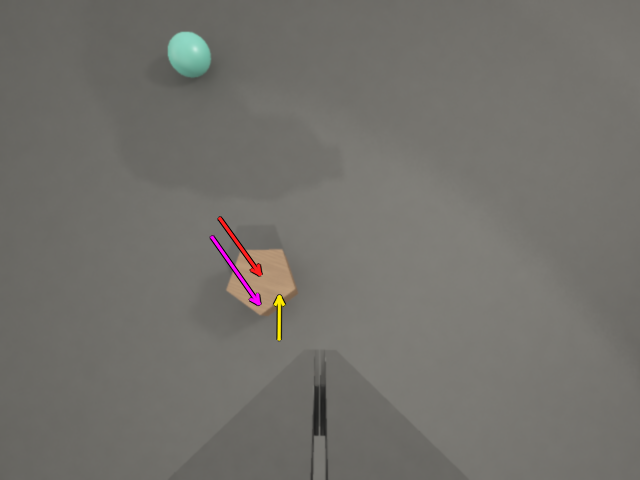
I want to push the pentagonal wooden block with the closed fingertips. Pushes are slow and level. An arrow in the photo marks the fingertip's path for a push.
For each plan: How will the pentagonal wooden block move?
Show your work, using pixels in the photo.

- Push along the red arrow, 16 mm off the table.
Center of mass: (265, 281)
Path: (219, 218) to (259, 274)
The line of the push goes through the center of mass.
That leaves almost no lever to turn it.
Answer: It slides along with almost no turn.
